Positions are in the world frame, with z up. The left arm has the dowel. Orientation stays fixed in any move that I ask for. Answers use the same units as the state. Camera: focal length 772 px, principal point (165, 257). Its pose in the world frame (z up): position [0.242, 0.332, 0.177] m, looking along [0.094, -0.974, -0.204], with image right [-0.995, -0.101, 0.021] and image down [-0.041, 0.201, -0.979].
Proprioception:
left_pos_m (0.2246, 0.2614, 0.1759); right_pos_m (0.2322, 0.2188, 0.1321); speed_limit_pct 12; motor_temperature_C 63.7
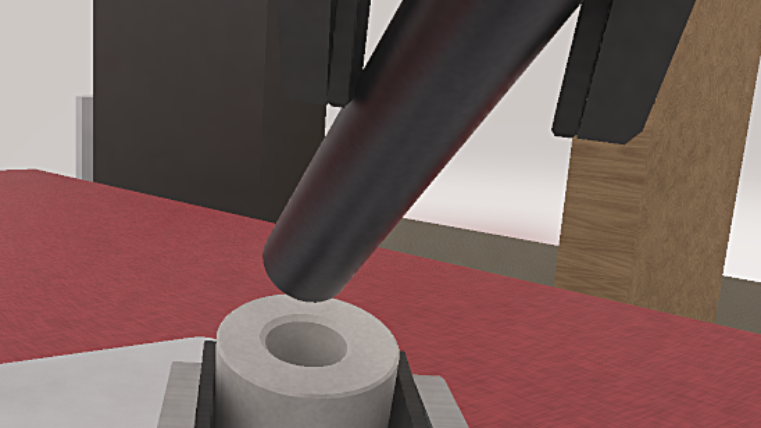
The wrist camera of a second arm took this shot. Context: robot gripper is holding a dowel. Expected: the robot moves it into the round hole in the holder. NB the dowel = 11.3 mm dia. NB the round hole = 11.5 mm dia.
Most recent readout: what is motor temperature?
63.7 C

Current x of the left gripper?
0.2246 m
